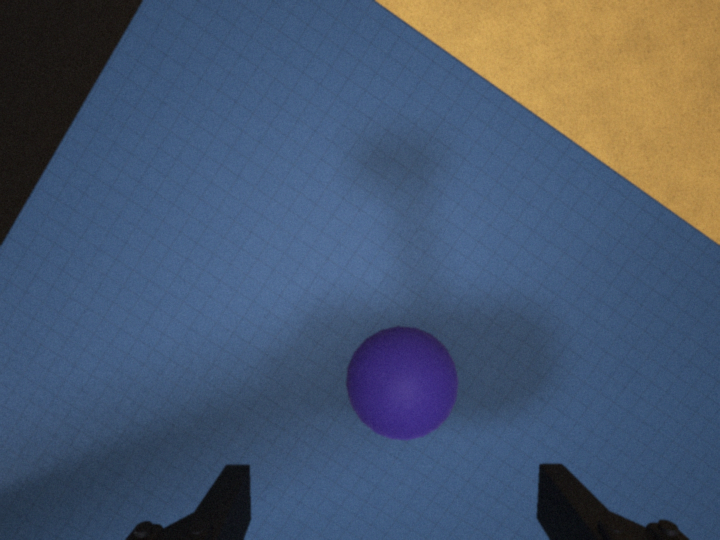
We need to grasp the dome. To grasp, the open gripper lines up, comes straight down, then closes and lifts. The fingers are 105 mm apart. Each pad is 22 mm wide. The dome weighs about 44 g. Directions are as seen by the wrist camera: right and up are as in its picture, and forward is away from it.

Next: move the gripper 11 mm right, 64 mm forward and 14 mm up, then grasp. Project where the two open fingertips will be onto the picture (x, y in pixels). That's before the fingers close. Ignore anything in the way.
(303, 399) and (506, 399)

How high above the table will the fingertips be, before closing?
32 mm

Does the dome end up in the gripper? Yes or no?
No
